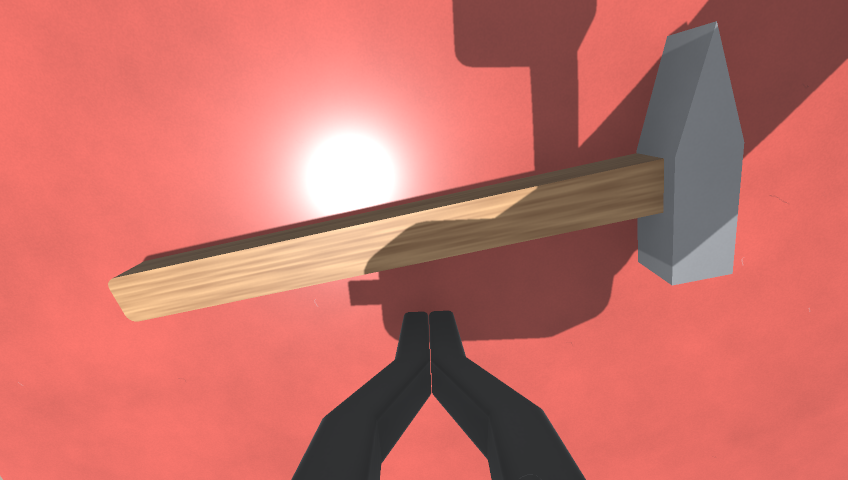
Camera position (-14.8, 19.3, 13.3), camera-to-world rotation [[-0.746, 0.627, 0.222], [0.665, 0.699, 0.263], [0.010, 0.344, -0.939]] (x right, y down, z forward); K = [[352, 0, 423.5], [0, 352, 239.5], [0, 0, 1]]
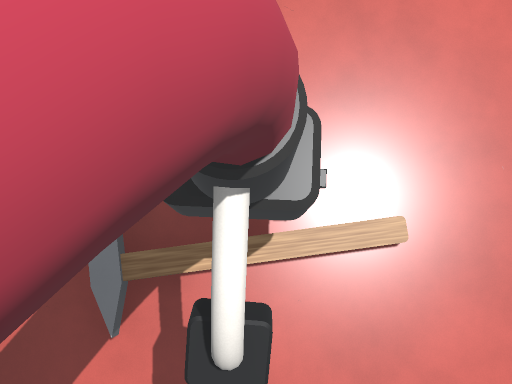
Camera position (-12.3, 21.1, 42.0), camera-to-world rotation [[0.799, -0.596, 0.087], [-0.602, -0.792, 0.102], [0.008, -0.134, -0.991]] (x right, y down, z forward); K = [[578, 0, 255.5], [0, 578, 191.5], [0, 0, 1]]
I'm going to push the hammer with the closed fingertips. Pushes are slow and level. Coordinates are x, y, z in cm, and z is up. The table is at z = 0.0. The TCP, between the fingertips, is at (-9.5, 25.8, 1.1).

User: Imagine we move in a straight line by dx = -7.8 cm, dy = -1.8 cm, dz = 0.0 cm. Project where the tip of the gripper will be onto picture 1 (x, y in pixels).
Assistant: (564, 167)

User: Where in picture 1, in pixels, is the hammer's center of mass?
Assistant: (639, 192)

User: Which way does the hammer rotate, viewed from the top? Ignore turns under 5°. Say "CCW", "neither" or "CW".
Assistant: CW
